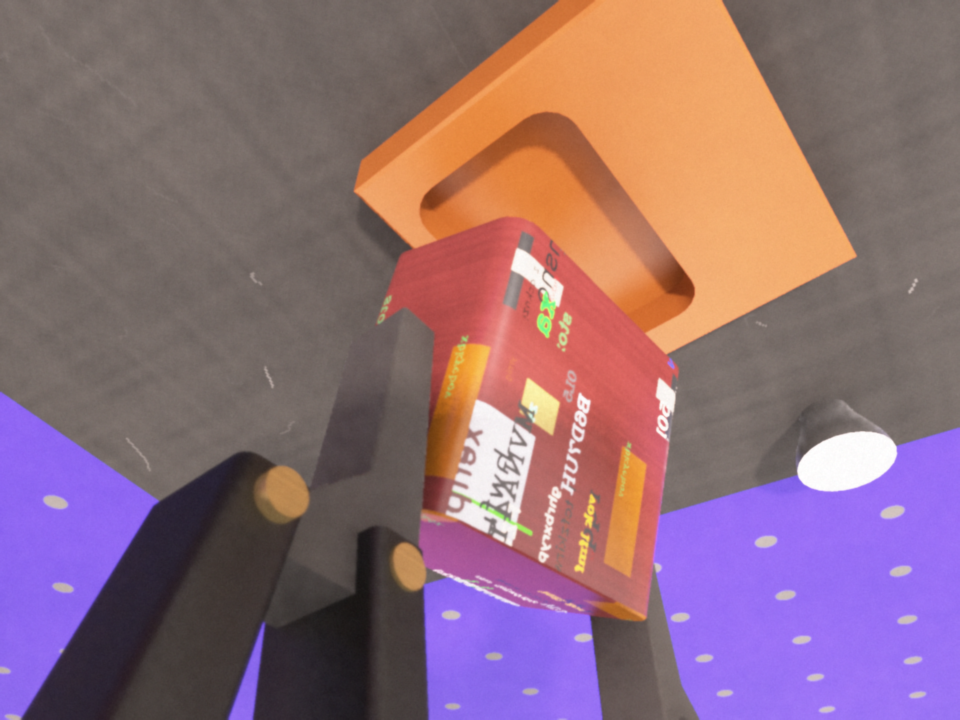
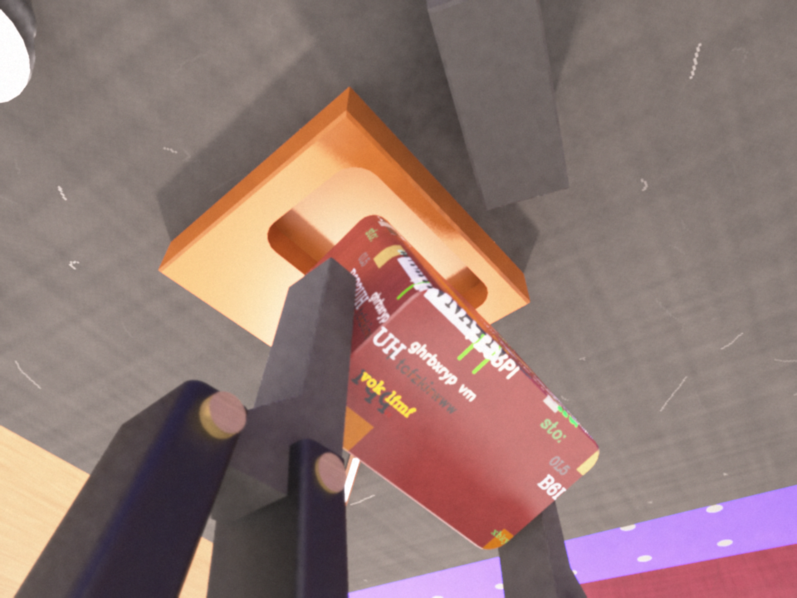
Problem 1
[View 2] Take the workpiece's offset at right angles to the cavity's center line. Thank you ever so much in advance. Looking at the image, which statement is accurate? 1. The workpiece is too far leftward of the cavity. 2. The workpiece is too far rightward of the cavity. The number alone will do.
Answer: 2

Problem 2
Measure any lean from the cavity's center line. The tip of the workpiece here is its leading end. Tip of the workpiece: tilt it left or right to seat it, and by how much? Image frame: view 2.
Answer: Right by 12.7°

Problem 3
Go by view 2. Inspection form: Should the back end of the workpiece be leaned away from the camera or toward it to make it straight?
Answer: The back end should be leaned 20.7° away from the camera.

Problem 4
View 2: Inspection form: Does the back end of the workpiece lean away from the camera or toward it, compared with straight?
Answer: The back end leans 20.7° toward the camera.
